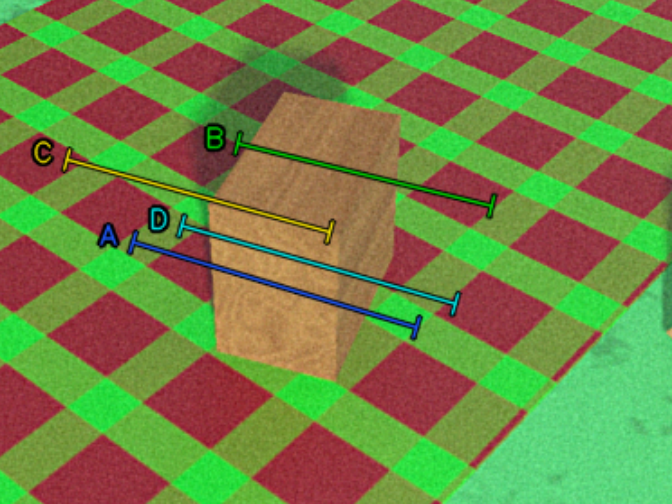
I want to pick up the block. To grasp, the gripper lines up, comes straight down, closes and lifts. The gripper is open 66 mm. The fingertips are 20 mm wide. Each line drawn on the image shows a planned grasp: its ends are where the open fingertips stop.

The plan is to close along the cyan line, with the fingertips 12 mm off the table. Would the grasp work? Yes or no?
Yes
